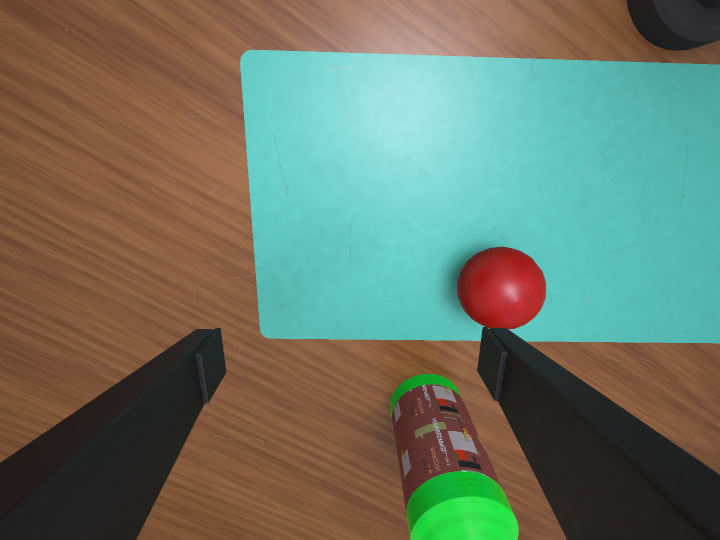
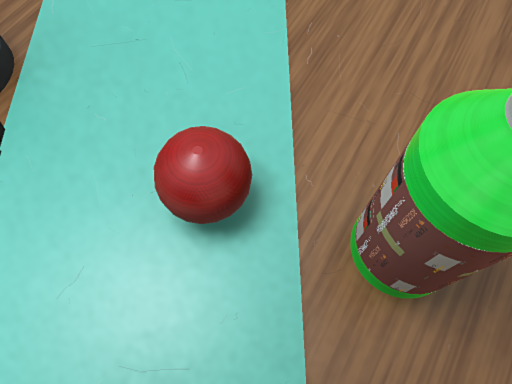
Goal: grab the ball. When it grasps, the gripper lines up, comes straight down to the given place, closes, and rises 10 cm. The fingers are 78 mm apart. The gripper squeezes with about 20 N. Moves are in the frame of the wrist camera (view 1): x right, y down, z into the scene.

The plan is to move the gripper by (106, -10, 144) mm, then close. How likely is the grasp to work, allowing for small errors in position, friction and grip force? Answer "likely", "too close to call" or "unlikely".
likely

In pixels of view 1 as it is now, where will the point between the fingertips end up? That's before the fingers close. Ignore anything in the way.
(504, 289)

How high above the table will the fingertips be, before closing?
35 mm
